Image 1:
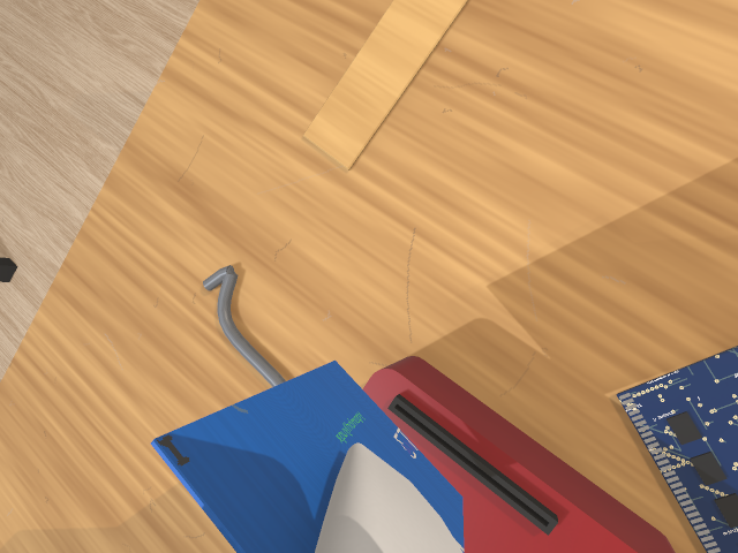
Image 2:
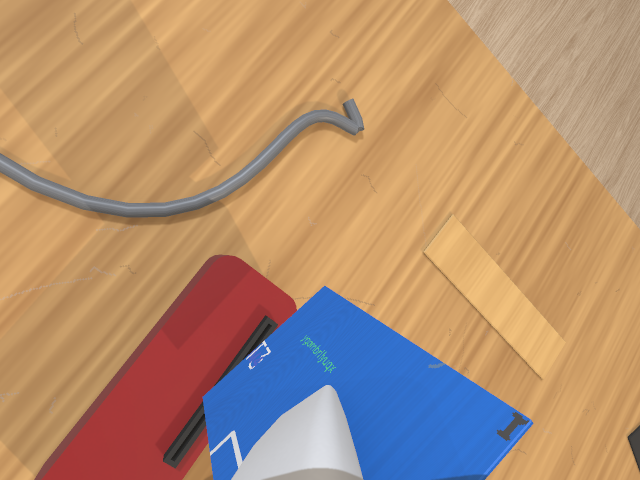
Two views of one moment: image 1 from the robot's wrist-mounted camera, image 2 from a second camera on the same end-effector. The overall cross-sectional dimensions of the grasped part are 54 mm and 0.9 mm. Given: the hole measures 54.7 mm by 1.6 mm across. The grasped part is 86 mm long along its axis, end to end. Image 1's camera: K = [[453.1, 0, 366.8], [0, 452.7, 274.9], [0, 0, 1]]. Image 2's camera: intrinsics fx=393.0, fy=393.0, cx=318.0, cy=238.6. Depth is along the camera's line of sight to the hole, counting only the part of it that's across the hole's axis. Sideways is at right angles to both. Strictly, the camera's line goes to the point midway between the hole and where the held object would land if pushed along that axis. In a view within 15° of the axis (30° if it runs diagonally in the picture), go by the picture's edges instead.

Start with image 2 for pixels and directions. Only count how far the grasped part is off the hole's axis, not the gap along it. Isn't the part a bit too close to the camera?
Yes

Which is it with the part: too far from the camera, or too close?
Too close to the camera, 10 mm.

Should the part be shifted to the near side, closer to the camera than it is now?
No

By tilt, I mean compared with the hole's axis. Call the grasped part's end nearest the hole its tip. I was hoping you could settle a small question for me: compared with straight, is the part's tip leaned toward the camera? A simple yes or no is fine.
Yes

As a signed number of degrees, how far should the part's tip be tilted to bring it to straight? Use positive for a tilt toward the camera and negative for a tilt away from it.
-7.7°

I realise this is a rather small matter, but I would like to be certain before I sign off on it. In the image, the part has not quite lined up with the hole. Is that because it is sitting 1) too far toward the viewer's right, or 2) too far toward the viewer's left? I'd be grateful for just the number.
1

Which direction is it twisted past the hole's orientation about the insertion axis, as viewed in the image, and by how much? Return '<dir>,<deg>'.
clockwise,11.0

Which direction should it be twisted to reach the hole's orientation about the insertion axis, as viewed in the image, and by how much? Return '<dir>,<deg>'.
counterclockwise,11.0

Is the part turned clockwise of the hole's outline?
Yes.
